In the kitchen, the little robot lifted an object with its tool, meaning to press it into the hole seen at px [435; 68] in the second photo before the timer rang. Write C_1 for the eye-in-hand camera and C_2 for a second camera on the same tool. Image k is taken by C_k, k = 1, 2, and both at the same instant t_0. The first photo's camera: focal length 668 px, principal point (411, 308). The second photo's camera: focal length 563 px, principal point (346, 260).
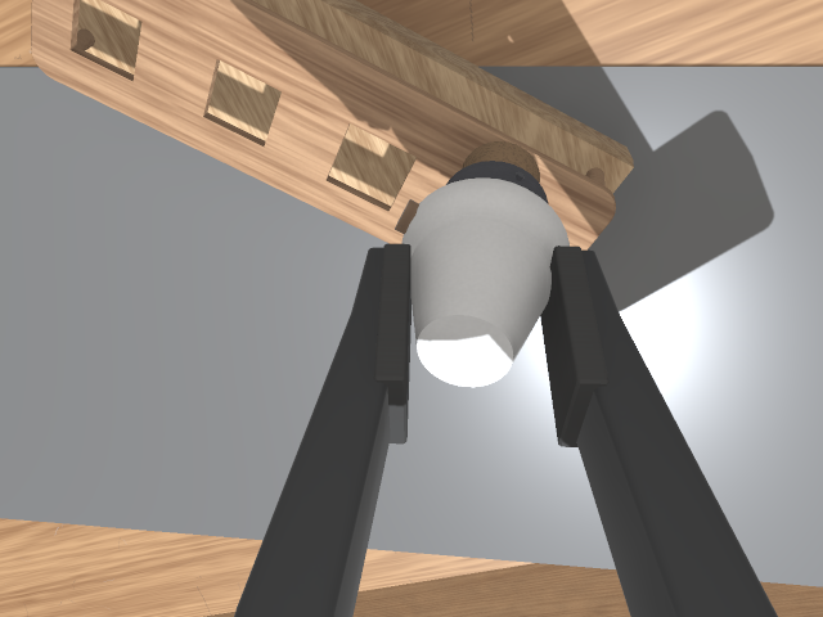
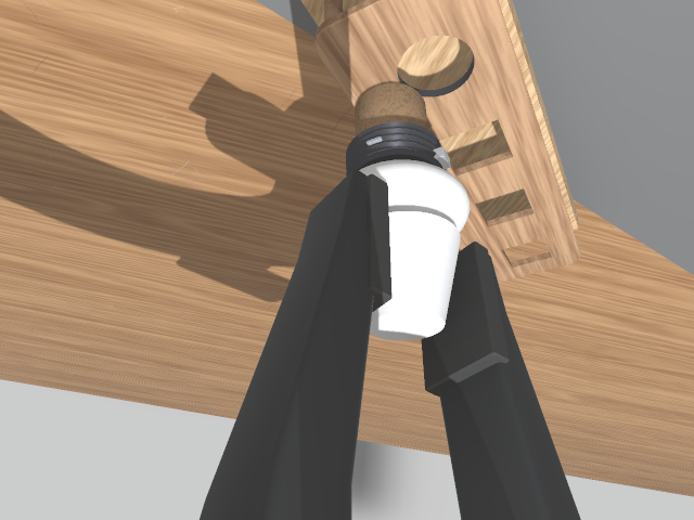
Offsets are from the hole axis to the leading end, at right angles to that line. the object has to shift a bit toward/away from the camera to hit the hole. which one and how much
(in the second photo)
toward, 11 mm

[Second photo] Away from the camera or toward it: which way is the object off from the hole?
away

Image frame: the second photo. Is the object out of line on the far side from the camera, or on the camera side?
On the far side from the camera, 11 mm.

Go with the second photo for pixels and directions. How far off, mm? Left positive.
14 mm

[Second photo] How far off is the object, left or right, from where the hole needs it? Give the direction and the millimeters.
14 mm left

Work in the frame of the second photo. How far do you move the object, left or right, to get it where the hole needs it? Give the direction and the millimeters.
14 mm right
